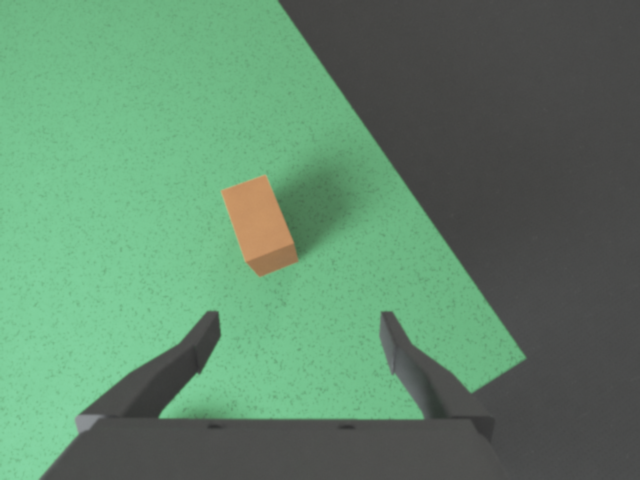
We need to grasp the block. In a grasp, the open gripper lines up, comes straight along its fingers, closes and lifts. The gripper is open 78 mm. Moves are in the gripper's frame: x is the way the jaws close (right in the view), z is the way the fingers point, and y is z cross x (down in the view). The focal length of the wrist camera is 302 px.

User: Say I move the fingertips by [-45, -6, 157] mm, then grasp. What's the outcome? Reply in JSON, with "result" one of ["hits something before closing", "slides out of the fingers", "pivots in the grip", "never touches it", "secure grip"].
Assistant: {"result": "secure grip"}
